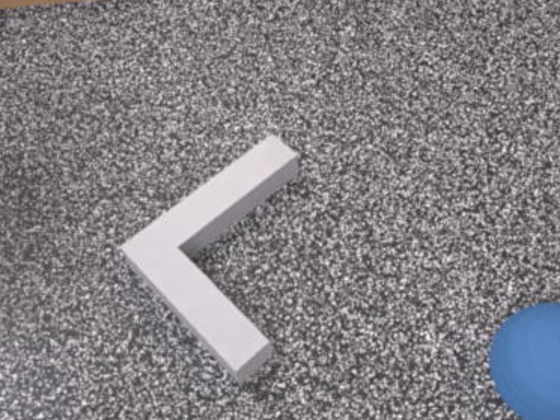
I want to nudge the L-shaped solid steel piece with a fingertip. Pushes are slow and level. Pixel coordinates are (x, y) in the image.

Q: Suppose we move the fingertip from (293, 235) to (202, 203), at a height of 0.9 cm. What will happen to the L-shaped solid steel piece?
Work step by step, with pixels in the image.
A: In the image, it goes mostly left.
The center of mass is at (212, 248).
The push's line passes above the center of mass.
Pushing left, above the center of mass, turns it counterclockwise.
Answer: It slides, and turns counterclockwise by about 20° (seen from above).
